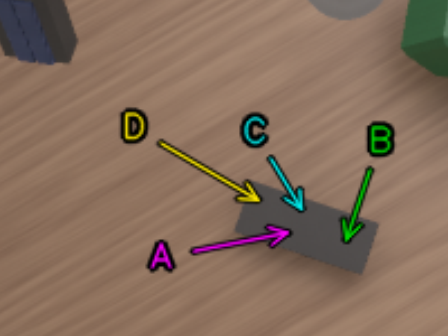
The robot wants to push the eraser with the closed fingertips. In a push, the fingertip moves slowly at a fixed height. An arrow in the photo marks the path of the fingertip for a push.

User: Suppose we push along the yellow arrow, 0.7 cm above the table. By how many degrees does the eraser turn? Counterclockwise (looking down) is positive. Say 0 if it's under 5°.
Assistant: 0
